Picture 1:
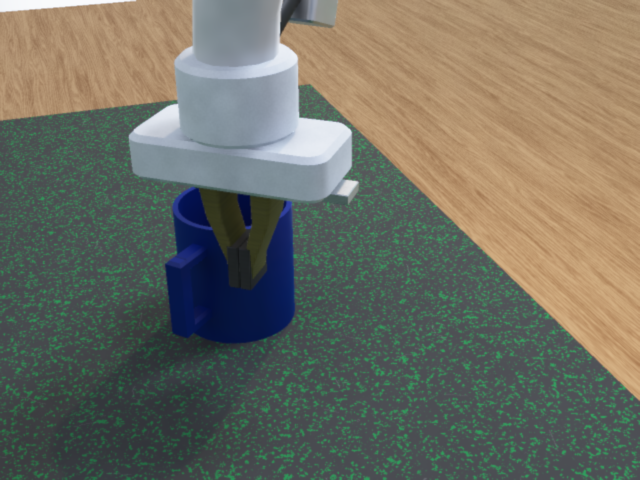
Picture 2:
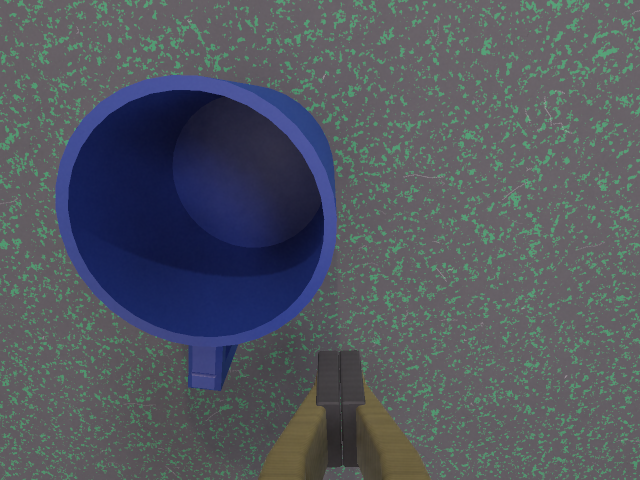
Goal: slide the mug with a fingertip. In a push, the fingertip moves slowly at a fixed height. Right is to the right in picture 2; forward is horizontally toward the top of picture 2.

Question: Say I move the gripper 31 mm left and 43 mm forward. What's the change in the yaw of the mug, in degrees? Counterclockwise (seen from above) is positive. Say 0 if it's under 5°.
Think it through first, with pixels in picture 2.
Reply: The push goes from (339, 379) to (247, 268).
In picture 2, it goes mostly up.
The center of mass is at (233, 204). Projected to the push's height, it's at (210, 230).
The push's line passes through the center of mass.
Pushing up, through the center of mass, slides it with almost no turn.
Answer: 0

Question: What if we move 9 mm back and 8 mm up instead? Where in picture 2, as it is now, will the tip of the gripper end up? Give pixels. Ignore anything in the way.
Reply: (339, 416)

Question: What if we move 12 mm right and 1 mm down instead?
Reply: (371, 378)

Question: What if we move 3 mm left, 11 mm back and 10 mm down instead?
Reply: (331, 386)

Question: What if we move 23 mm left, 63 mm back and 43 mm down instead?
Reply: (290, 429)

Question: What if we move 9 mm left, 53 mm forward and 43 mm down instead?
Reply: (318, 206)

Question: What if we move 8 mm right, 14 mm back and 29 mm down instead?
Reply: (356, 364)

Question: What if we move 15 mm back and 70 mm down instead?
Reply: (336, 319)

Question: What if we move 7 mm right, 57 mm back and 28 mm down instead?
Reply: (351, 444)
